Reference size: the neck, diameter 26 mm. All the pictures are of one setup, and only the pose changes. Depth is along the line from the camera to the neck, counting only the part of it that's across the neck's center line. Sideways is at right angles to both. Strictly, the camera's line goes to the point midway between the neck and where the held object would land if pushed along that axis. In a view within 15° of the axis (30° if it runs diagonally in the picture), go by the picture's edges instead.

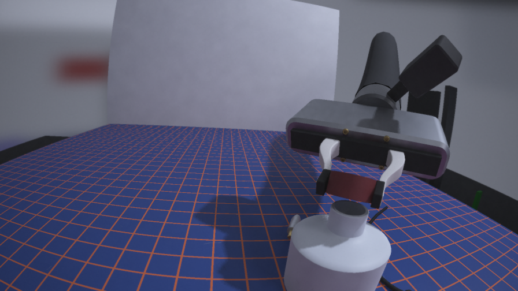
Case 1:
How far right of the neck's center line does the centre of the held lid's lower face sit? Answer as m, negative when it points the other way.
-0.0026

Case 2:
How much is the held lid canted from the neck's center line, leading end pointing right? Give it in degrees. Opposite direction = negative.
-1.7

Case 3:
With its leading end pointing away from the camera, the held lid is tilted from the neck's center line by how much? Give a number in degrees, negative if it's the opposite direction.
-19.9

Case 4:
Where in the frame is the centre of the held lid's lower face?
x=348, y=198

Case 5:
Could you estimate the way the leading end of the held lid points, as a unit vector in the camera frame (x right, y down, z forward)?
[-0.25, 0.97, -0.09]

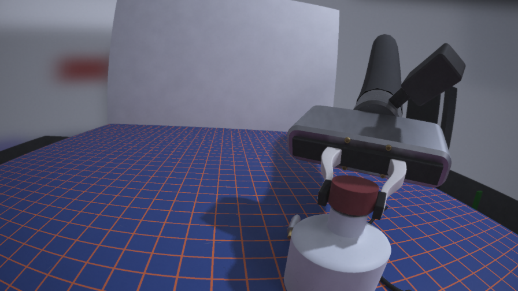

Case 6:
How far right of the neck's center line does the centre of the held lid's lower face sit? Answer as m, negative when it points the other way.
0.0000

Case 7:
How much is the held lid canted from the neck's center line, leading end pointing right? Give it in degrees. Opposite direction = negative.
0.0

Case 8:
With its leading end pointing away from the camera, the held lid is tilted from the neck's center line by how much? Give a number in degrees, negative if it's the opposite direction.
0.0

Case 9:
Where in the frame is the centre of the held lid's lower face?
x=351, y=204

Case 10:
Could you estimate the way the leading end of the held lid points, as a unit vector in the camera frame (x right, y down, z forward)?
[-0.08, 0.97, 0.21]

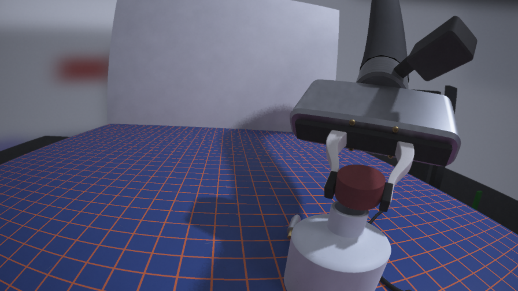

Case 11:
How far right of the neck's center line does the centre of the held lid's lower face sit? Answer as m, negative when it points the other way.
0.0031

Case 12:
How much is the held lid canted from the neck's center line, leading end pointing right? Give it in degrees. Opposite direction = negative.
1.3

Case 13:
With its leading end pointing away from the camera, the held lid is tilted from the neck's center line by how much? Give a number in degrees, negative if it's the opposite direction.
12.8

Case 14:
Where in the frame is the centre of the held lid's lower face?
x=357, y=195

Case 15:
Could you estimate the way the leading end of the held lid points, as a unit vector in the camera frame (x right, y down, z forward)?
[0.04, 0.92, 0.39]

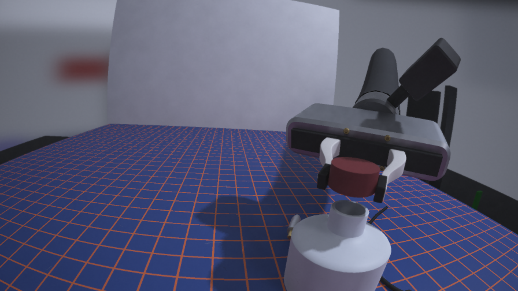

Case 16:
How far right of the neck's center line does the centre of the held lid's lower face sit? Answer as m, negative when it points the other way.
-0.0020

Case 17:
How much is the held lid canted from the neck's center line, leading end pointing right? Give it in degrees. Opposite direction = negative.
0.4

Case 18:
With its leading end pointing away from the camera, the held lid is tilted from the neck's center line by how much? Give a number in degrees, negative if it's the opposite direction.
2.8

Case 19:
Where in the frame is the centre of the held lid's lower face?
x=351, y=186

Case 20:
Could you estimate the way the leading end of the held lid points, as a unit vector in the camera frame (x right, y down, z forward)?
[-0.05, 0.97, 0.25]

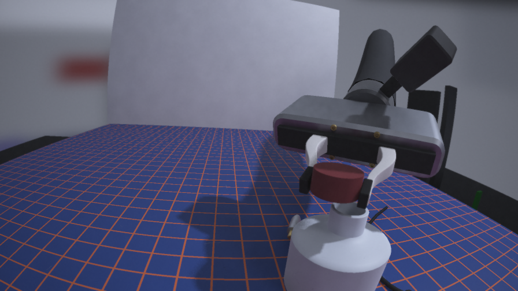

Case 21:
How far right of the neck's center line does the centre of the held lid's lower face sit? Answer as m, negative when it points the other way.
-0.0117

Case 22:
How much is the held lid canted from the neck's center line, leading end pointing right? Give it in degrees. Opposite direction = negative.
0.0

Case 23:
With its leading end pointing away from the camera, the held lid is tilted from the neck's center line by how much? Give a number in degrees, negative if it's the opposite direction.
0.0

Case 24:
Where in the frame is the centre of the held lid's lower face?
x=334, y=192

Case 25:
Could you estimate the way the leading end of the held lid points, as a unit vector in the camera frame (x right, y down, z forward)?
[-0.08, 0.97, 0.21]
